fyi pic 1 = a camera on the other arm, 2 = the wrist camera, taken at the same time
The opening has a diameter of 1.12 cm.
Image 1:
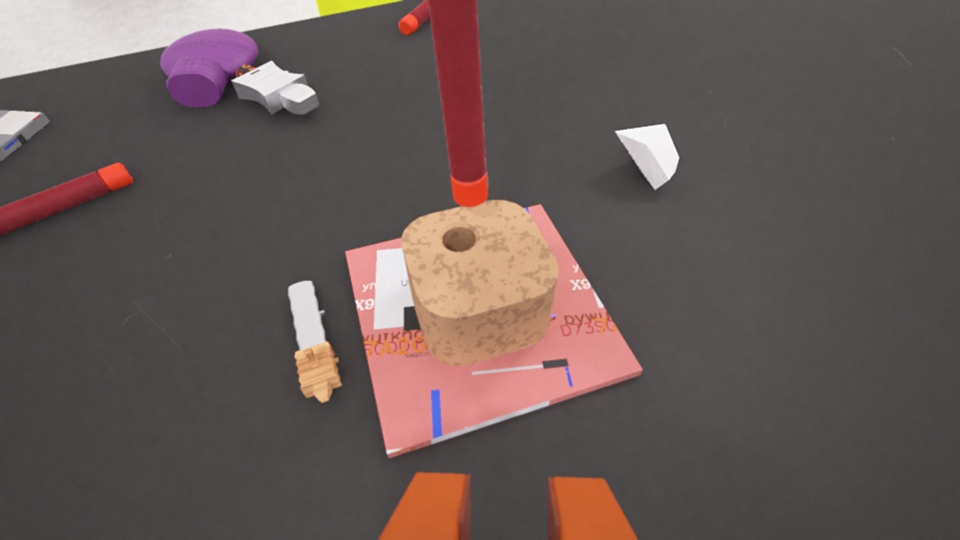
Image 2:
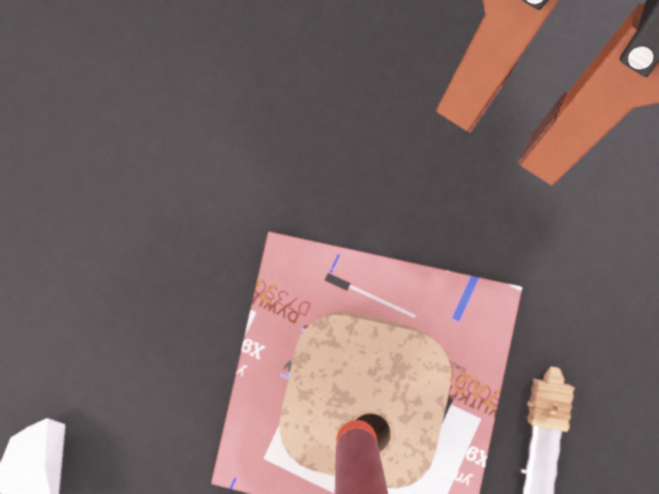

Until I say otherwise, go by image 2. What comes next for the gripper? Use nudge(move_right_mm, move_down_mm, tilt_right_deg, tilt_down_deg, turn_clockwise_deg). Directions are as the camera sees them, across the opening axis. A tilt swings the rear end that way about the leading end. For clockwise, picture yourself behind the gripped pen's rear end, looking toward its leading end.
nudge(3.6, 2.3, -3, 0, 0)
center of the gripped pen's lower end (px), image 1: [470, 197]
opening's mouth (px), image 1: [458, 236]
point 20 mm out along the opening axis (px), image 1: [455, 188]
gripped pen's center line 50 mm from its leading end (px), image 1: [454, 23]
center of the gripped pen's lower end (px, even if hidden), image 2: [356, 439]
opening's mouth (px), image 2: [370, 434]
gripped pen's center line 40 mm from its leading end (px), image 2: [360, 488]
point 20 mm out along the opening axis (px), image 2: [370, 452]
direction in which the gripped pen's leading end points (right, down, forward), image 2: [0.02, 0.06, 1.00]
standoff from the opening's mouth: 16.6 mm
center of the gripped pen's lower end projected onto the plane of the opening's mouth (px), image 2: [357, 425]
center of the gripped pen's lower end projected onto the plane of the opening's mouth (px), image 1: [472, 237]
